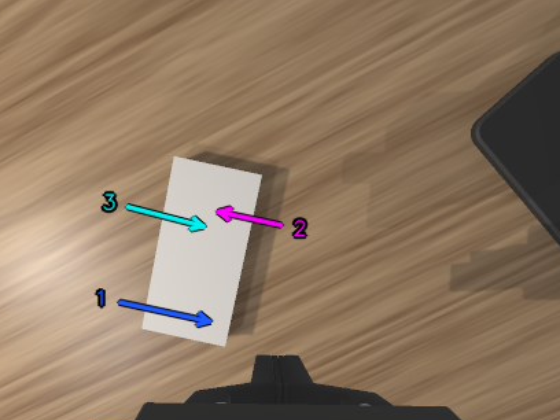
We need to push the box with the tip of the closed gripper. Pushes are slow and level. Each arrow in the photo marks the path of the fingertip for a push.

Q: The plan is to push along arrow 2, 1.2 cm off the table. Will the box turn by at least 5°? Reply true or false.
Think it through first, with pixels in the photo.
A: The push goes from (280, 225) to (218, 211).
In the photo, it goes mostly left.
The center of mass is at (202, 252).
The push's line passes above the center of mass.
Pushing left, above the center of mass, turns it counterclockwise.
Answer: true
